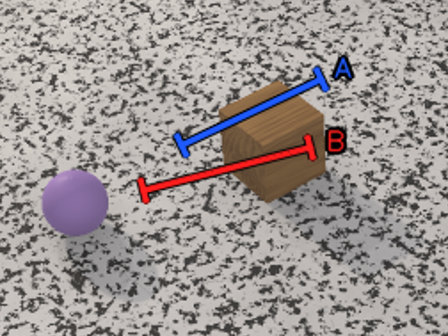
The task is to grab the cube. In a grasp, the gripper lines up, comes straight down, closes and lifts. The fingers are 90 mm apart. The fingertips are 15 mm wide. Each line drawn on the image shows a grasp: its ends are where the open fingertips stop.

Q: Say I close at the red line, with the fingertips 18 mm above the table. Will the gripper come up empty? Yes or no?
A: Yes
